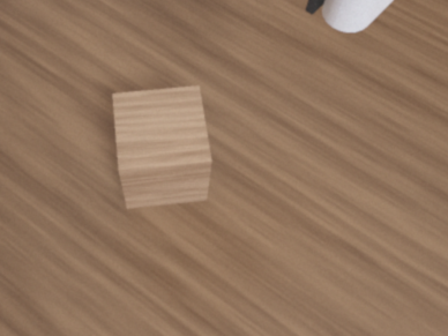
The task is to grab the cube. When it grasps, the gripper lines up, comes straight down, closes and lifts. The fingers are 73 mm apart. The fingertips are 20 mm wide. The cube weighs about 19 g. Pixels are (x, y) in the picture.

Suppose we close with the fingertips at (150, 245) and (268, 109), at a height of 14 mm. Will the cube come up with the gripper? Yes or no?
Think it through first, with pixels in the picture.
Way in: clear.
The fingers overlap it by 18 mm from their tips.
They meet a corner or a slope.
That's too steep for friction to hold.
Answer: No
